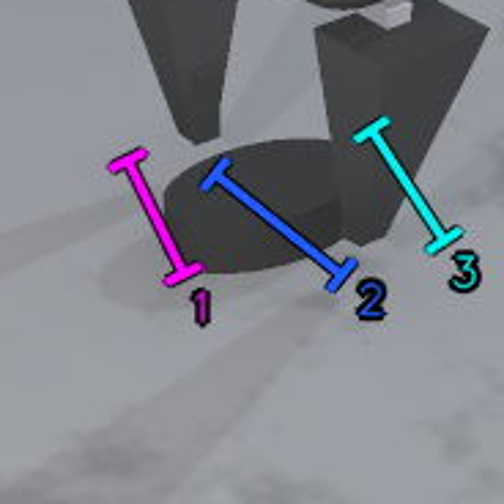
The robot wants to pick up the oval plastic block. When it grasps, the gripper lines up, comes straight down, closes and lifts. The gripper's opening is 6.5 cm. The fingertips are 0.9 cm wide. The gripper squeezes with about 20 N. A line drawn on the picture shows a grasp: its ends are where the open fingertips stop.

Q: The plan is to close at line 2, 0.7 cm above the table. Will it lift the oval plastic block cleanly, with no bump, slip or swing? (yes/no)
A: yes
